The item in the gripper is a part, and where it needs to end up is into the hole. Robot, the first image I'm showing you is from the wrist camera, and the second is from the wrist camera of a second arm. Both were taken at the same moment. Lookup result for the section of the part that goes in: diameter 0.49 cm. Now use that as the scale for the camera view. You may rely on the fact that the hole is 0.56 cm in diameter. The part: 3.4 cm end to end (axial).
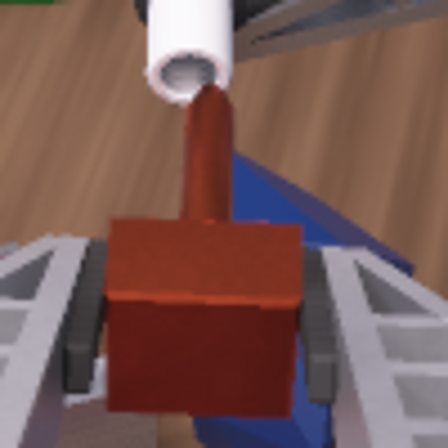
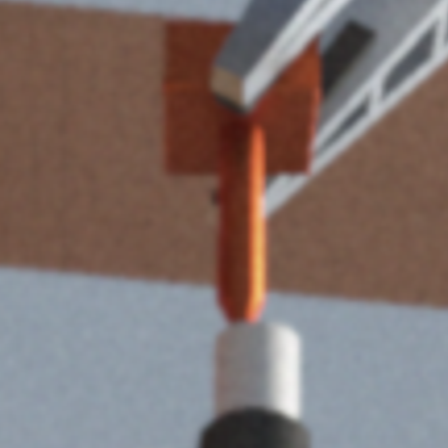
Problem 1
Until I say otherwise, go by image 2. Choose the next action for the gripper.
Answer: Move the part 1.7 mm to the right and 2.2 mm further from the camera. Then slide it straight in.
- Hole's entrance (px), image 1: (189, 77)
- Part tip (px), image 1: (211, 91)
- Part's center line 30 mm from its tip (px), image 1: (201, 327)
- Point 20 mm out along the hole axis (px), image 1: (187, 227)
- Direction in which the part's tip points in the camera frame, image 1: [0.04, -0.69, 0.72]
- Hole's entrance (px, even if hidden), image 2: (255, 338)
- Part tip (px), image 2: (239, 327)
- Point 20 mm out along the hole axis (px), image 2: (256, 177)
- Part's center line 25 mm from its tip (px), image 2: (239, 130)
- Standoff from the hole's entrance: 0.1 mm
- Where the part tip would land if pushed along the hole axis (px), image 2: (239, 328)
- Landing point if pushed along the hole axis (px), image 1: (211, 90)
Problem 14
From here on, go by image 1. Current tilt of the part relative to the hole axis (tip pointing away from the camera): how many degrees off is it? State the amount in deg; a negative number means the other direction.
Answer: -1
